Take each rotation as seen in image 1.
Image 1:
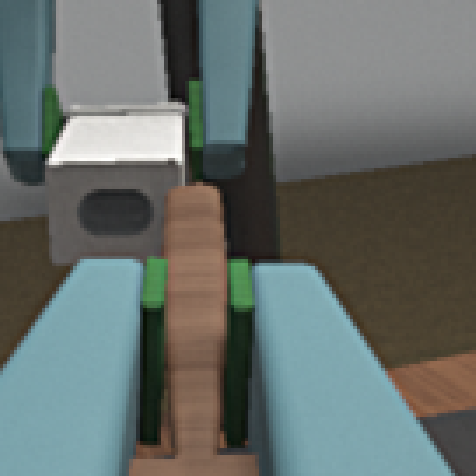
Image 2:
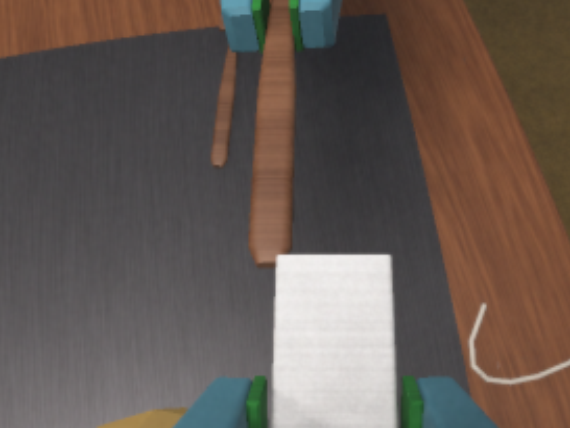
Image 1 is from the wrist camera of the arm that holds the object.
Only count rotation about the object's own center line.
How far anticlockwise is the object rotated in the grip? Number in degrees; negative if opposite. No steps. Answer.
4

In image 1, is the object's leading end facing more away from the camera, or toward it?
away
